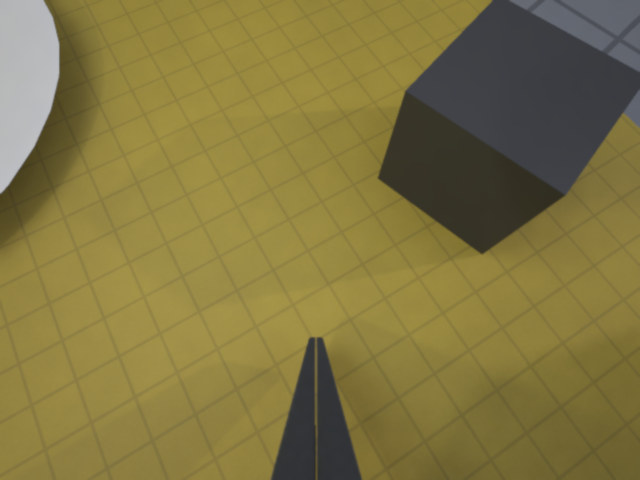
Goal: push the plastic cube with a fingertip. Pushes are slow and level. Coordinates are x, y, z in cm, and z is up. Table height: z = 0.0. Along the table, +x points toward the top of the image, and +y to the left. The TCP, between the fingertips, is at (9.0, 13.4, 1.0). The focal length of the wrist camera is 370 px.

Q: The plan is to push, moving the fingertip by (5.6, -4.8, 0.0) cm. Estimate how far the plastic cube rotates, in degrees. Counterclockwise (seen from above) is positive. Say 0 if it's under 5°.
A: 0
